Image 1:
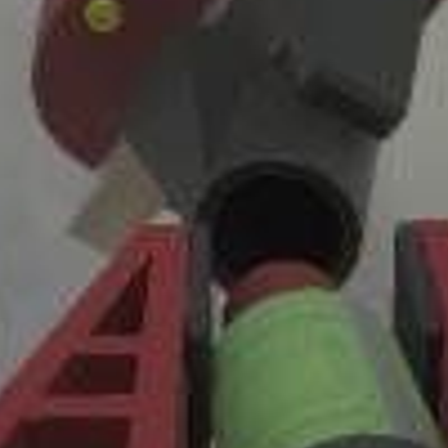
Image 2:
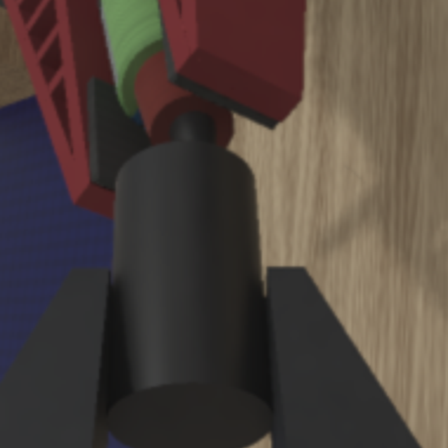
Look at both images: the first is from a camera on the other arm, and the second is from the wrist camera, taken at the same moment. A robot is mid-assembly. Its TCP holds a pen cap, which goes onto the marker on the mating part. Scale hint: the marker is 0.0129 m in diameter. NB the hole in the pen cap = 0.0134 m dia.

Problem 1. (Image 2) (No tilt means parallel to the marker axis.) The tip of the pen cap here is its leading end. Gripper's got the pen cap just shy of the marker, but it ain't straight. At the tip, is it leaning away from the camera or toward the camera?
Toward
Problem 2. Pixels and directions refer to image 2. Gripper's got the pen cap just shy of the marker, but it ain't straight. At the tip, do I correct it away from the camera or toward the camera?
Away
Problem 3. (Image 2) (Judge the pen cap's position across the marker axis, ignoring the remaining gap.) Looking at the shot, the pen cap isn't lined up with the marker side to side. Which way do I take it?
Right
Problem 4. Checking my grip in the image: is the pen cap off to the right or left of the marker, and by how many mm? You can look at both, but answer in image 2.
Left, 2.8 mm
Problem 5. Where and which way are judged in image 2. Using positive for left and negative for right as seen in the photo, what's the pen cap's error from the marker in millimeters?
+2.8 mm
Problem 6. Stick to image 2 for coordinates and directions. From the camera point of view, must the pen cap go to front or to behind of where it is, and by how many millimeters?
To behind, 1.1 mm
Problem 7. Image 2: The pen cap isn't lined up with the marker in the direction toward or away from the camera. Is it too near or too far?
Too near
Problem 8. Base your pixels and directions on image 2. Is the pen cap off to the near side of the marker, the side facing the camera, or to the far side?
near
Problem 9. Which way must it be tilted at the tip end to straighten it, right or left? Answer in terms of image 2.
left
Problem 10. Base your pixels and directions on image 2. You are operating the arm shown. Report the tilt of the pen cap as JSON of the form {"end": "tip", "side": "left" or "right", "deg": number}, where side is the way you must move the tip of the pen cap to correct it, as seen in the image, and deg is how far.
{"end": "tip", "side": "left", "deg": 11}
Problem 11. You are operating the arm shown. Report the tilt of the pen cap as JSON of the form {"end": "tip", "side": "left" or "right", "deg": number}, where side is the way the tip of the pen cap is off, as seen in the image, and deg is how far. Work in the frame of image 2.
{"end": "tip", "side": "right", "deg": 11}
